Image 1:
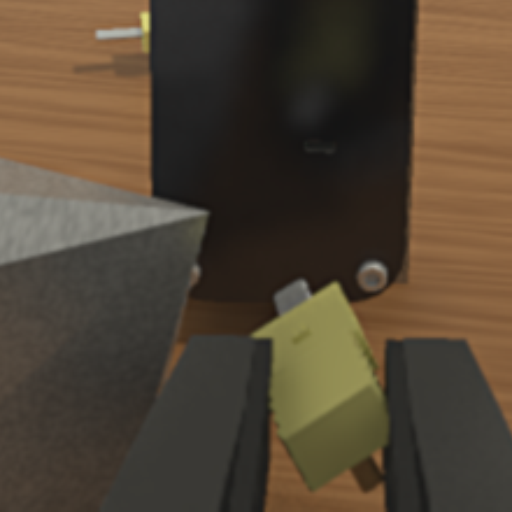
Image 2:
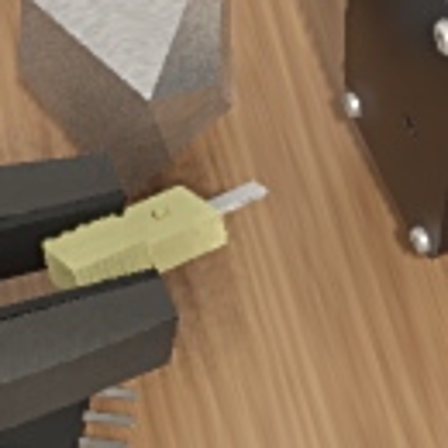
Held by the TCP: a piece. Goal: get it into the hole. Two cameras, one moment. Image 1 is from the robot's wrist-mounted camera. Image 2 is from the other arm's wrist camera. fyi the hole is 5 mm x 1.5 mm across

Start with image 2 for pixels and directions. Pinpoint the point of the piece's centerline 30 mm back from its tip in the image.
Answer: (109, 255)
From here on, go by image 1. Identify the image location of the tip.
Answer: (289, 290)
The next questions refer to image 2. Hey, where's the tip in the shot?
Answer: (260, 188)
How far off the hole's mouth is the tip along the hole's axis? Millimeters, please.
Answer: 26.1 mm
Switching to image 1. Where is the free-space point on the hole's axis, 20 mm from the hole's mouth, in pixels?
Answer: (317, 212)
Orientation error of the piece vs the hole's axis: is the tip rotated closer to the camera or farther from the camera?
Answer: Farther
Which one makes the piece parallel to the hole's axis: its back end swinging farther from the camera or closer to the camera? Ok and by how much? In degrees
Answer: Farther, 12°
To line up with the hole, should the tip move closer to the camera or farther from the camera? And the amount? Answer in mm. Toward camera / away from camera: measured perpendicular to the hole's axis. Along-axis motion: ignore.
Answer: Closer, 8.8 mm
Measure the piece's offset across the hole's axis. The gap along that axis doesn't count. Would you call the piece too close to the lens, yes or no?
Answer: No
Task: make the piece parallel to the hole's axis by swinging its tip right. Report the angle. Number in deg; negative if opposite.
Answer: 10
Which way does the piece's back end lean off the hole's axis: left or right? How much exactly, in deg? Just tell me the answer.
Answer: Right, 10°
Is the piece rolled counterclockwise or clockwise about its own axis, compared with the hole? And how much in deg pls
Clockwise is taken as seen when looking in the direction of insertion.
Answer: Counterclockwise, 28°
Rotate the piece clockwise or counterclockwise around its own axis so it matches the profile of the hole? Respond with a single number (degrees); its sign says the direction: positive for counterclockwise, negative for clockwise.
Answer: -28
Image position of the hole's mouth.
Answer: (320, 146)
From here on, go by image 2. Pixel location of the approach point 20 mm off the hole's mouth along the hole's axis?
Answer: (301, 165)
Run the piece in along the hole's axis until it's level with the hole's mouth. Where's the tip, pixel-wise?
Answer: (398, 138)
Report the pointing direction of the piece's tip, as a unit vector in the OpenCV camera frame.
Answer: [0.81, -0.44, 0.39]
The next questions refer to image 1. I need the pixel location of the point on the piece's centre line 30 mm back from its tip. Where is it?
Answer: (327, 396)
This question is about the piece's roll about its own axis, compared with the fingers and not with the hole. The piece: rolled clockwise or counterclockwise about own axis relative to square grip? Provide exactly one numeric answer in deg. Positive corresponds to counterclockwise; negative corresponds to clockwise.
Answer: 29
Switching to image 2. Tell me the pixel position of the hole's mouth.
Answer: (410, 126)
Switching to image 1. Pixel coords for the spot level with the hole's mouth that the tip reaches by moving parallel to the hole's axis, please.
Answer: (297, 195)
